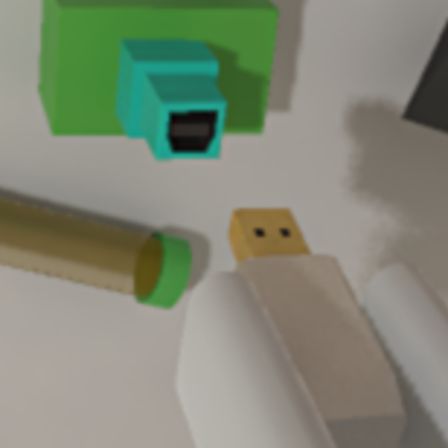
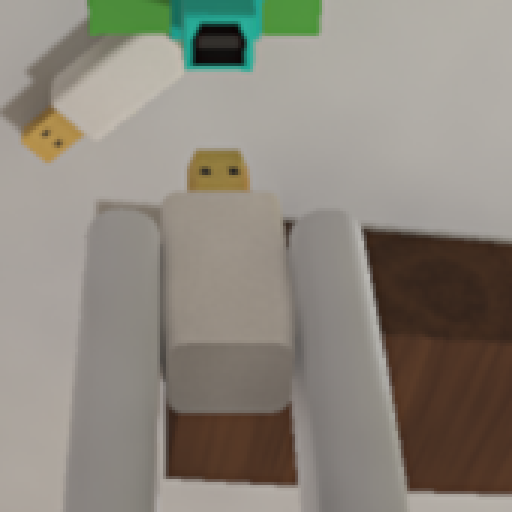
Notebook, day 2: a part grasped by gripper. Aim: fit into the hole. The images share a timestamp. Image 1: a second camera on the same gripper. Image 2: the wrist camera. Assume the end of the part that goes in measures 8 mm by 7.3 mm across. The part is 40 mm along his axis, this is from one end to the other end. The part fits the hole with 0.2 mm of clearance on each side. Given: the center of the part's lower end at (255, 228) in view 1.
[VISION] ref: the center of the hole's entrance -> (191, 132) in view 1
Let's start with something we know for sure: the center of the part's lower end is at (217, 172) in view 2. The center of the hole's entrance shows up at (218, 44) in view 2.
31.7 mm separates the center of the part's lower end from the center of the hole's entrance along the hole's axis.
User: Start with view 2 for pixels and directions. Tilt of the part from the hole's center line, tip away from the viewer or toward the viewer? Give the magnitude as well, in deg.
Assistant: 7° away
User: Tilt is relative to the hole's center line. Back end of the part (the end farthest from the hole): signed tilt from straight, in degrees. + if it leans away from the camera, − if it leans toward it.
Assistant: -7°
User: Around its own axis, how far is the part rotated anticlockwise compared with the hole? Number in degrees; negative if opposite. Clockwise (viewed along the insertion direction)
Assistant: 0
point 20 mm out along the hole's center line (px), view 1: (225, 189)
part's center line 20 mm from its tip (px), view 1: (298, 326)
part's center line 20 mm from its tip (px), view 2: (222, 263)
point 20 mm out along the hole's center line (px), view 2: (223, 120)
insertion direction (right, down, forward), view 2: [0.00, -0.66, 0.75]
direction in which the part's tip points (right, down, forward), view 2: [0.00, -0.57, 0.82]
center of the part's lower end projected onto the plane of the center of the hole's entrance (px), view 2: (211, 44)
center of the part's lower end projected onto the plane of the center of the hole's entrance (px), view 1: (198, 131)
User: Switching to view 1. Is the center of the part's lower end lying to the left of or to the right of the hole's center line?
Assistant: right
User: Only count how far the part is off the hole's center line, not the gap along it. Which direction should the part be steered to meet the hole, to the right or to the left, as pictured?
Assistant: It should be steered to the left.
